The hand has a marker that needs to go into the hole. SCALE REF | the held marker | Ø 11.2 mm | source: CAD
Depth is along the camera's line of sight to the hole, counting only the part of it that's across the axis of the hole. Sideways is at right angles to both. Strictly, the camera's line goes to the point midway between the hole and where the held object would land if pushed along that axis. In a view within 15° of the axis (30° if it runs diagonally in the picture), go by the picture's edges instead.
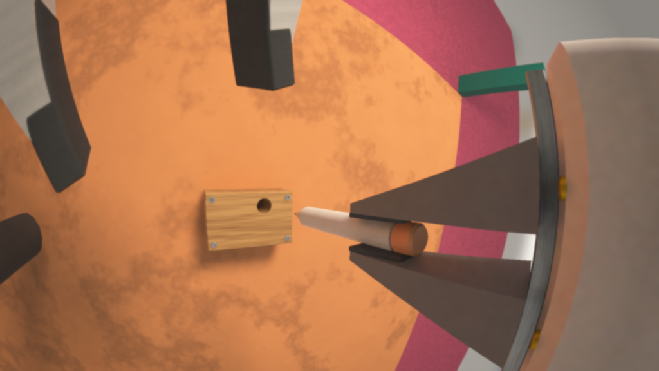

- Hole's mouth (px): (264, 206)
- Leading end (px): (295, 213)
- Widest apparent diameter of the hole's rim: 15 px
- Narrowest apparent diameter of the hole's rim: 14 px
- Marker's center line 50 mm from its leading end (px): (343, 224)
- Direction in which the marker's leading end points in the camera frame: [-0.55, 0.00, 0.83]
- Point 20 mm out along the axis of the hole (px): (271, 210)
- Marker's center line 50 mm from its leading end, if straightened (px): (341, 234)
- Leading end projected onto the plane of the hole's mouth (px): (263, 198)

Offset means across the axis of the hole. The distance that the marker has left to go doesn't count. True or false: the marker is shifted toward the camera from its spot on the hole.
True

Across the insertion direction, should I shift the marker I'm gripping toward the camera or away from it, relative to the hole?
I should shift it away from the camera.

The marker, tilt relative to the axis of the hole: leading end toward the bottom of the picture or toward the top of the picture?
Down

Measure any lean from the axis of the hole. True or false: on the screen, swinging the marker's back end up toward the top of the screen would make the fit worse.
True
